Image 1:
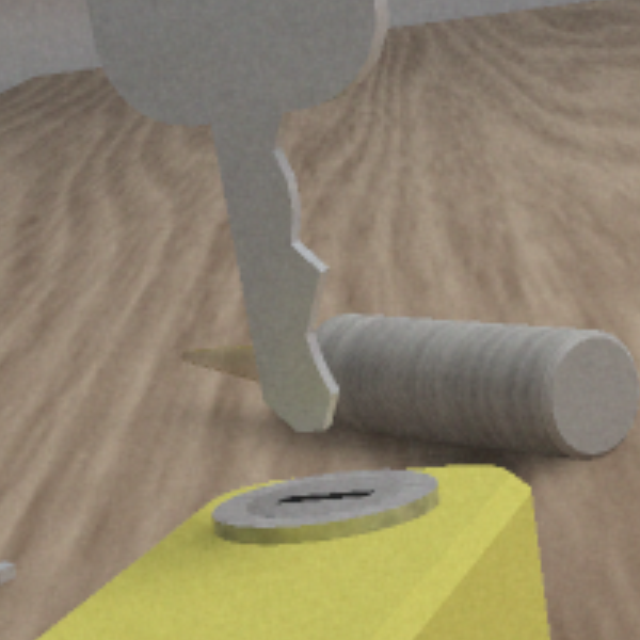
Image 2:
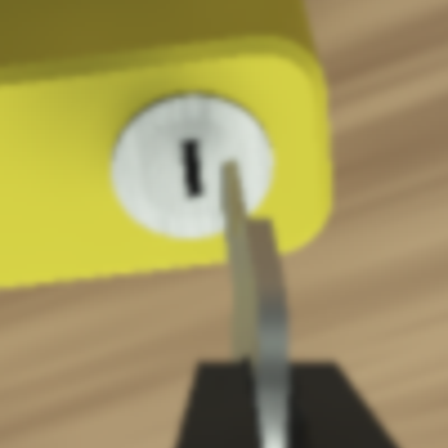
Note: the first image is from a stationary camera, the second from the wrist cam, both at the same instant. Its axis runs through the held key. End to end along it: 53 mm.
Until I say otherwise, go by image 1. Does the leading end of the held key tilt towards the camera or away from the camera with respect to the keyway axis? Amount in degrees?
towards, 1°

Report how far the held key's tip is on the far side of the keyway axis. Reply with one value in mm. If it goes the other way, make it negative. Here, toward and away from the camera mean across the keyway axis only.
4.1

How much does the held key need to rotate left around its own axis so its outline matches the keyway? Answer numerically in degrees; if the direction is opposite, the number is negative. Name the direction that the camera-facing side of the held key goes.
-7

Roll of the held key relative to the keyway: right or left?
left

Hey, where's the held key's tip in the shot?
[314, 429]

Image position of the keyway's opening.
[324, 497]

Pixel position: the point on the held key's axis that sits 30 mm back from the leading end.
[249, 79]

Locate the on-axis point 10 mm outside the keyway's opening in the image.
[307, 383]

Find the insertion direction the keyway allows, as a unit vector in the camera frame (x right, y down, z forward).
[0.13, 0.95, 0.29]

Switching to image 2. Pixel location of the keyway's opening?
[192, 169]

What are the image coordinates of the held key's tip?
[226, 178]

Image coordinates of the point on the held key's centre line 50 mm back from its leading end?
[266, 420]

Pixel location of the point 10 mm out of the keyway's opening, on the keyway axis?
[197, 211]

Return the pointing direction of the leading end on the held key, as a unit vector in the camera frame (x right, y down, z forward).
[-0.01, -0.57, 0.82]

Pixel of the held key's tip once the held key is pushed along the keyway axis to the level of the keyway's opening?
[223, 156]

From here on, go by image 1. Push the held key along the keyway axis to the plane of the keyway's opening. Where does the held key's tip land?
[323, 487]

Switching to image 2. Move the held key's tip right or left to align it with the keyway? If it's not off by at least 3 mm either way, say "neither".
left

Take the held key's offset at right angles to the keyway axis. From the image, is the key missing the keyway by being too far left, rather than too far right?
No
